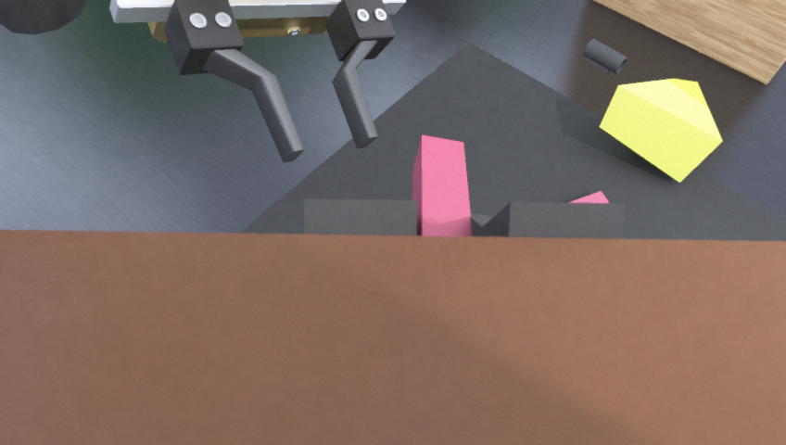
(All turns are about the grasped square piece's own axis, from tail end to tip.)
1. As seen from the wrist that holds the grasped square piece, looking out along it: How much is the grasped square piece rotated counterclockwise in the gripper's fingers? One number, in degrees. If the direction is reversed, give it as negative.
-11
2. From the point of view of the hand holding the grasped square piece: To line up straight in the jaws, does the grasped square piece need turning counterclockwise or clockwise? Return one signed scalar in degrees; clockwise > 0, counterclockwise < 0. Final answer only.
-11
